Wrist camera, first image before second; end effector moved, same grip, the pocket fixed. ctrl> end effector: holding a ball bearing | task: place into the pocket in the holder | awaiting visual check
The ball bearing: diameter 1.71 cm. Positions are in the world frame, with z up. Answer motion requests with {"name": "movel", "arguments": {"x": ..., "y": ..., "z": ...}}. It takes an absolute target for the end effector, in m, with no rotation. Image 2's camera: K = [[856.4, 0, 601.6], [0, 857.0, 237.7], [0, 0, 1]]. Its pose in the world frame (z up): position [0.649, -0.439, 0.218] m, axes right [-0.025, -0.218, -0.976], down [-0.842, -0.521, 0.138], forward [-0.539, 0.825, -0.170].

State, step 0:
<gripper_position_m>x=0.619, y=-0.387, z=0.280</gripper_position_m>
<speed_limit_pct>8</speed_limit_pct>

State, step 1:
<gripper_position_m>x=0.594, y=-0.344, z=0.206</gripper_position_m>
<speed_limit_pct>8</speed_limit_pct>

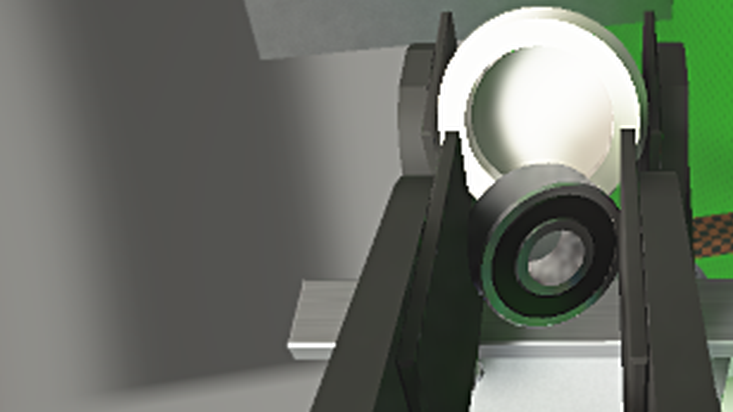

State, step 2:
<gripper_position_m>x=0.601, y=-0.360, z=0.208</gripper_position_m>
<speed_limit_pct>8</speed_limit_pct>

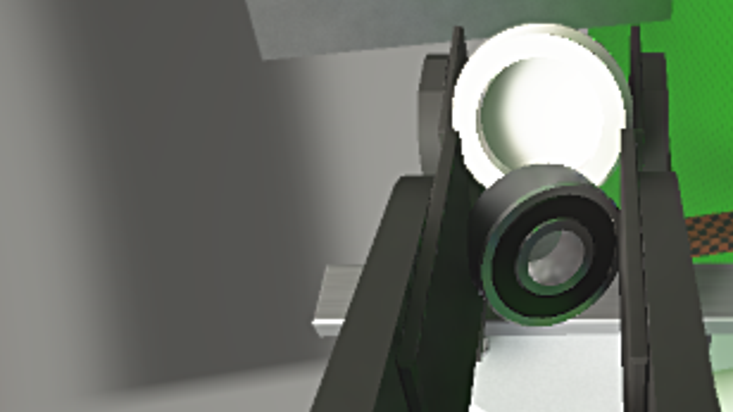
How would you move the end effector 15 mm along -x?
{"name": "movel", "arguments": {"x": 0.586, "y": -0.360, "z": 0.208}}
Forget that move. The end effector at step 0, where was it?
x=0.619, y=-0.387, z=0.280
